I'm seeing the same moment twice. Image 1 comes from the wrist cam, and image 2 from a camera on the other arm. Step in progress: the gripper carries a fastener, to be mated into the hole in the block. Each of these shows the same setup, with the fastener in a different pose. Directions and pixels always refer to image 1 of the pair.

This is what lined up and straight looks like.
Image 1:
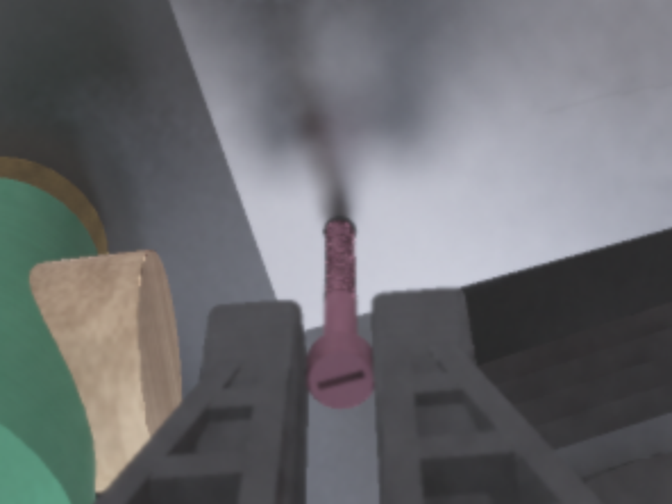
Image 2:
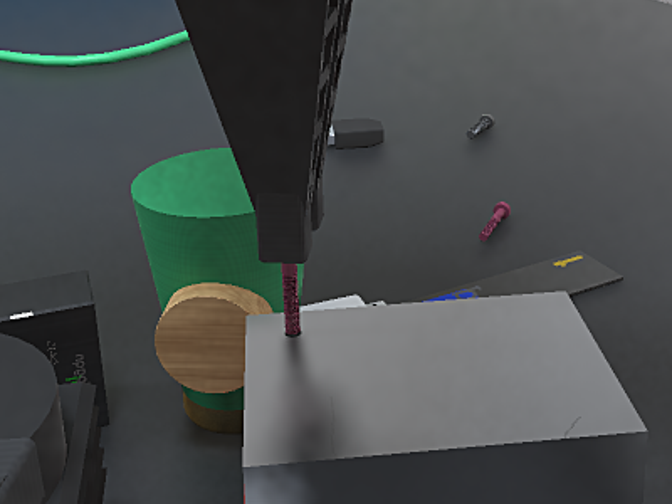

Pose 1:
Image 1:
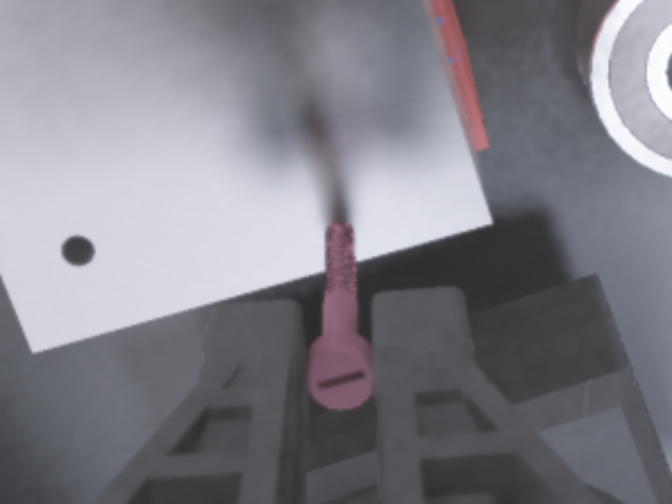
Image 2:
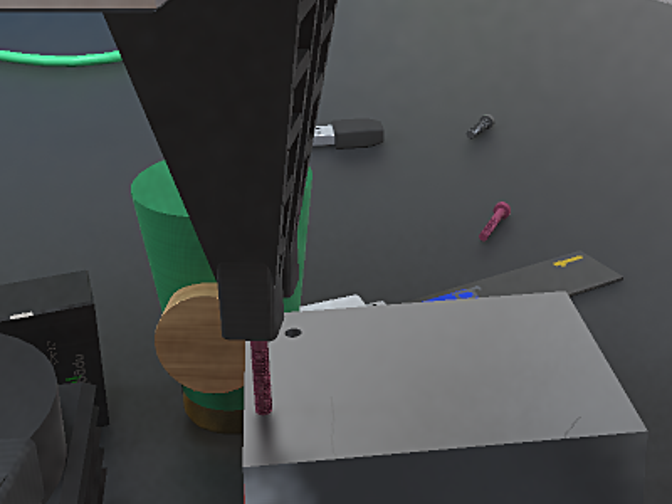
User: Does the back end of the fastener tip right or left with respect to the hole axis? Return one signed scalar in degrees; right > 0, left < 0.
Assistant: 0
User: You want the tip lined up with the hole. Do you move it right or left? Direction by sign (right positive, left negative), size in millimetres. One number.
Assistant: -24.5

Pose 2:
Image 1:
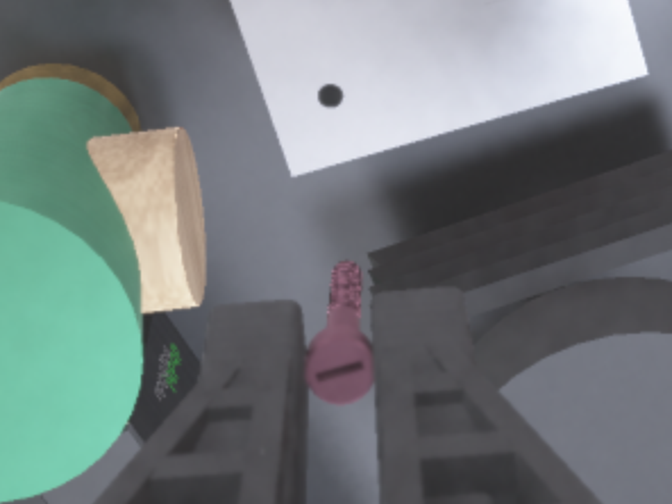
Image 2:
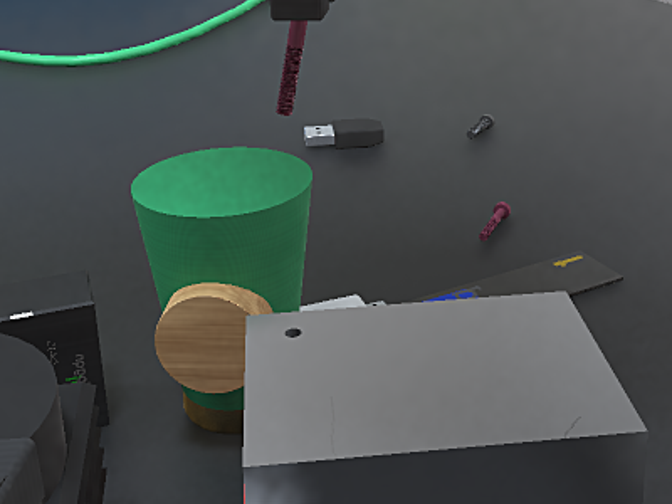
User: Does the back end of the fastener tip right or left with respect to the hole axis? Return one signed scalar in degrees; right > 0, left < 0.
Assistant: -2
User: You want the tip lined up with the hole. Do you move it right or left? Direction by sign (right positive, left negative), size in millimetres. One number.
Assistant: -1.7

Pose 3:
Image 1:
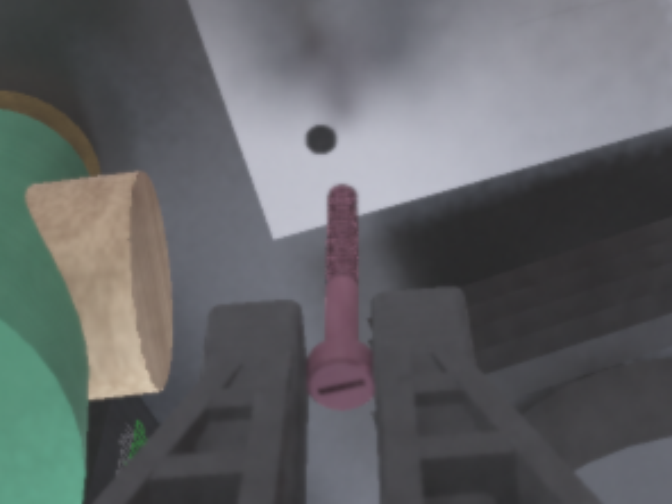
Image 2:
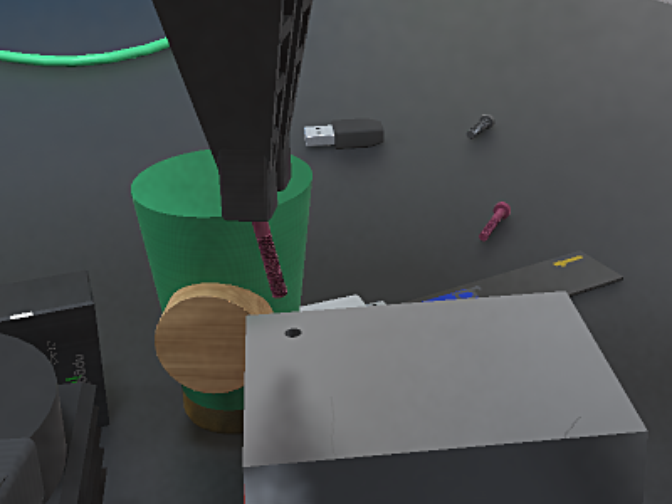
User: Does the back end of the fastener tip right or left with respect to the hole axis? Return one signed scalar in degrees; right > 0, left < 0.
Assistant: 0
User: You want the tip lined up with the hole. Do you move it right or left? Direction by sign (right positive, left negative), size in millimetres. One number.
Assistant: -2.1
